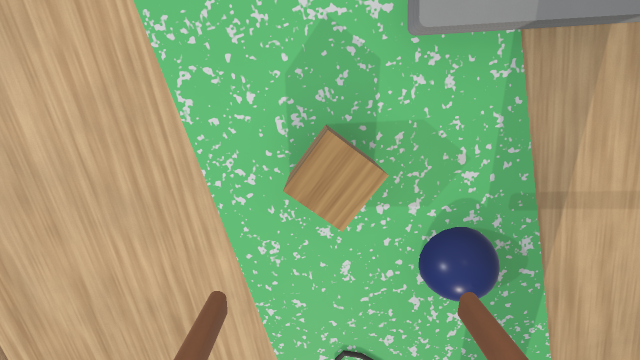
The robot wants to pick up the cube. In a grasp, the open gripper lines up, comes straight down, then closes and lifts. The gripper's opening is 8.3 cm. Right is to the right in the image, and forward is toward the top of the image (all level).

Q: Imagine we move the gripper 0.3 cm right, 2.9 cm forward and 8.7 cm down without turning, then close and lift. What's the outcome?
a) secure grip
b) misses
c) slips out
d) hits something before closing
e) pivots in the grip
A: a

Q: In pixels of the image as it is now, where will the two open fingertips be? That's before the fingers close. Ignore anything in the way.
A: [270, 169] and [403, 170]

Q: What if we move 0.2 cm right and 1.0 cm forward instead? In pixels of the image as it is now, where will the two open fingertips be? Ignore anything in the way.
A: [230, 280] and [467, 281]

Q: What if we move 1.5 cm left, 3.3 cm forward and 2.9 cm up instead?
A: [113, 266] and [472, 268]

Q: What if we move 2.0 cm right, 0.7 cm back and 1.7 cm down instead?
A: [287, 290] and [484, 291]

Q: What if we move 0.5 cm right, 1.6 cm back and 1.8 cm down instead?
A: [254, 309] and [445, 309]

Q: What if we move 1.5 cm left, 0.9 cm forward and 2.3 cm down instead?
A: [205, 251] and [400, 252]

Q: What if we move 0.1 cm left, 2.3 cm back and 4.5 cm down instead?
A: [254, 284] and [410, 285]

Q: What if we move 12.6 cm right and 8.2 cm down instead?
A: [464, 216] and [593, 217]

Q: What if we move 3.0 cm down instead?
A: [247, 259] and [427, 260]
